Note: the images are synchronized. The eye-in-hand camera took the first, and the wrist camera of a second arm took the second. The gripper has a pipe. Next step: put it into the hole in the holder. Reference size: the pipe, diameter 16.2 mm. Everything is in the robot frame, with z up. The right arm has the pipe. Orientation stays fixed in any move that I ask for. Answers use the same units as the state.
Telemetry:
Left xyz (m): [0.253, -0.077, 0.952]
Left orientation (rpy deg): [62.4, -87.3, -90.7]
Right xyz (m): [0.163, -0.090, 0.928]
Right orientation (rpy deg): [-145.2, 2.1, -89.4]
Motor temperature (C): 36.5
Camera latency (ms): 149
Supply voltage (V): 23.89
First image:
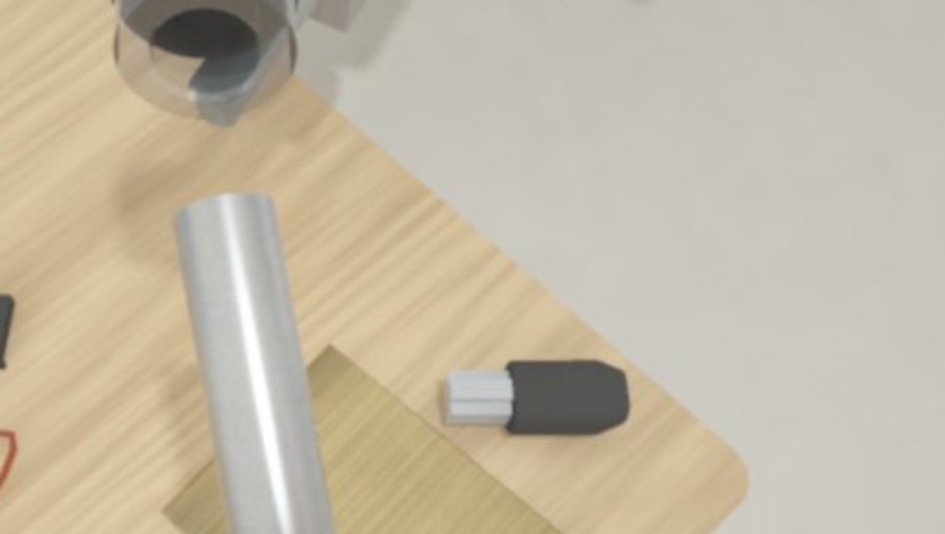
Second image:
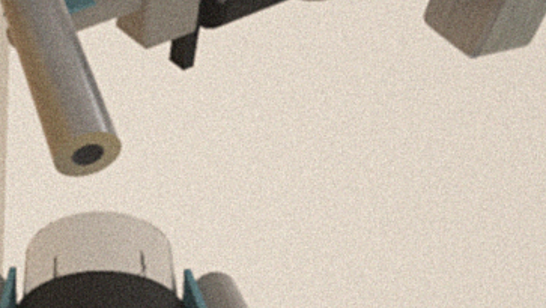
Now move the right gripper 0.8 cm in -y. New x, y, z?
[0.163, -0.098, 0.928]
